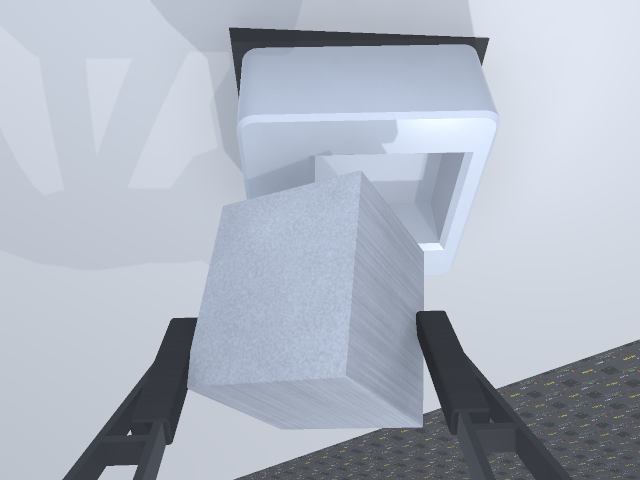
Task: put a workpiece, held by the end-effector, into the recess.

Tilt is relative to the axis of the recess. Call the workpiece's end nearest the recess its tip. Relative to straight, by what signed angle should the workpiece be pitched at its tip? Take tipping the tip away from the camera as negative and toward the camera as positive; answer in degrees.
-6.4°

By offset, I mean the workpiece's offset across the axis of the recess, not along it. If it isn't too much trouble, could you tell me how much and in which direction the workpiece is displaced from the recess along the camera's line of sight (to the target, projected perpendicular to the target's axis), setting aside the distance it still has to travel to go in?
11.6 mm toward the camera

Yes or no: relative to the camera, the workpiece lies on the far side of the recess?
No

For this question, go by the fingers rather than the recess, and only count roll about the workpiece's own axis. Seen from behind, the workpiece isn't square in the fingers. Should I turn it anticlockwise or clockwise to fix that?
clockwise

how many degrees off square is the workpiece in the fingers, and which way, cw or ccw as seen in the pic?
30.0° ccw

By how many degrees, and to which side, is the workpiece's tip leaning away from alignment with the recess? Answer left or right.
8.4 degrees, right

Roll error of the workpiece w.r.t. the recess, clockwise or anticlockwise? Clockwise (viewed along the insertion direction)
anticlockwise

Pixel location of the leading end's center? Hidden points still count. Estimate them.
(327, 229)

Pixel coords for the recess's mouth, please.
(383, 207)

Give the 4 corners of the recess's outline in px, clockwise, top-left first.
(315, 160), (466, 156), (439, 247), (315, 250)

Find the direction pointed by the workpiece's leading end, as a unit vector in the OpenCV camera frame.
[0.10, -0.86, 0.50]

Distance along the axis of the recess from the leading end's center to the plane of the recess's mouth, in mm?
16.3 mm

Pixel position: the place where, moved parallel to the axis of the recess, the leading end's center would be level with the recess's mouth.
(325, 191)
